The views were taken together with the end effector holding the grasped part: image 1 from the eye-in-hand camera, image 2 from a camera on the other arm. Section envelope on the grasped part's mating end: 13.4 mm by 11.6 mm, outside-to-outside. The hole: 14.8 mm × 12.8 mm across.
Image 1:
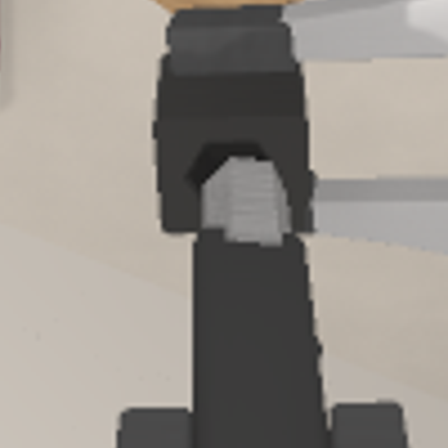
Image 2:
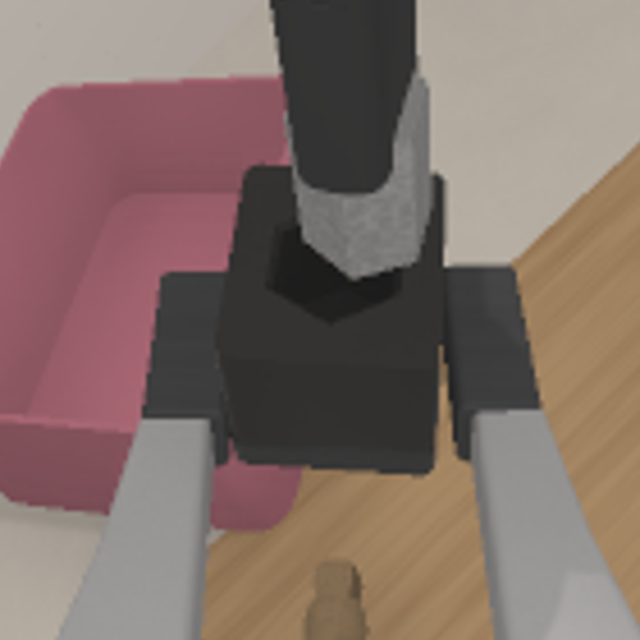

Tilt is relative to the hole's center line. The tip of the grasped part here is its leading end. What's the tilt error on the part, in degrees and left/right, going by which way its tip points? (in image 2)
3° right
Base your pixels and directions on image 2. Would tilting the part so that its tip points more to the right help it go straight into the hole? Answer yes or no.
no
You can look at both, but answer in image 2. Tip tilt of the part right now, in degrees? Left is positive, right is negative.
-3°
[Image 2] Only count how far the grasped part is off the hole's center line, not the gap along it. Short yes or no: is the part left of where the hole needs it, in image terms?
No
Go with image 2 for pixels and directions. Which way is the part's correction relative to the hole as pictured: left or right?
Left
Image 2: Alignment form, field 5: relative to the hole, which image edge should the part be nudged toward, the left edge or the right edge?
Left edge
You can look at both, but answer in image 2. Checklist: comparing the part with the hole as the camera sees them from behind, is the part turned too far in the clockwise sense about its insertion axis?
Yes
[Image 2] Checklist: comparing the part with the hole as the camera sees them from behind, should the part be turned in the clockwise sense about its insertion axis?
No
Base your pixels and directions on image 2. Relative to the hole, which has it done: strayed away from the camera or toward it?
toward
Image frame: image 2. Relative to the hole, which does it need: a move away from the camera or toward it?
away
